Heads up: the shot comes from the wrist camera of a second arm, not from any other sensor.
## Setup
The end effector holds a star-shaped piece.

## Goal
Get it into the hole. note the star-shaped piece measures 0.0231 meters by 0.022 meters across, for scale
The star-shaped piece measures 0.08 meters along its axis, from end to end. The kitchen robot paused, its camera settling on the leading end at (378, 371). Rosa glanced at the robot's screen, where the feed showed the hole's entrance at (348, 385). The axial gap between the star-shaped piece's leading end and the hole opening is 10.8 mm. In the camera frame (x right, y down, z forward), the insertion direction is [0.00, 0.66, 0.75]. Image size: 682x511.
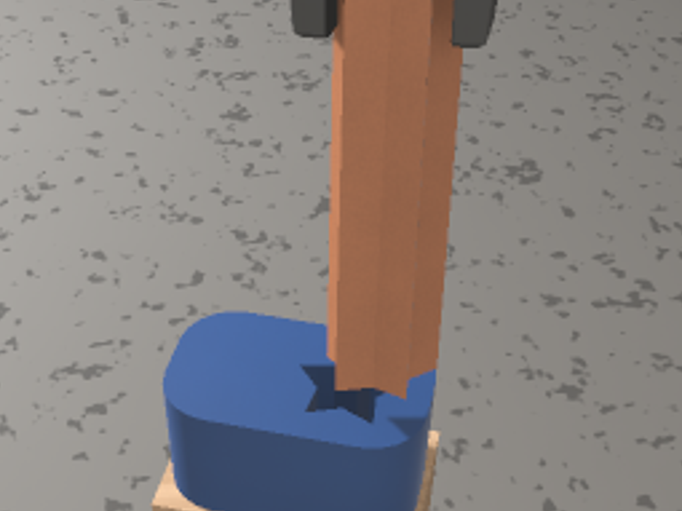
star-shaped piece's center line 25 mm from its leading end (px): (384, 258)
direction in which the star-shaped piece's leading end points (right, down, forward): [0.00, 0.82, 0.58]
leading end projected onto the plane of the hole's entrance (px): (375, 408)
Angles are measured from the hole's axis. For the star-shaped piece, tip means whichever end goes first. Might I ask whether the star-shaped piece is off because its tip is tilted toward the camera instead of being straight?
Yes
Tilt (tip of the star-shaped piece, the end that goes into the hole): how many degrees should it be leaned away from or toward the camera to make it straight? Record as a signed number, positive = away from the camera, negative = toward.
13°
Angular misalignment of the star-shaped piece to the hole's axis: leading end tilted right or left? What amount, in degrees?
right, 1 degree
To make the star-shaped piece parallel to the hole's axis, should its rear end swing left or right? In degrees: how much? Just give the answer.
right, 1 degree
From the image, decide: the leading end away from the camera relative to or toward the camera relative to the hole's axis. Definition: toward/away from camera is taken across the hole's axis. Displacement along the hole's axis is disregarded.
toward
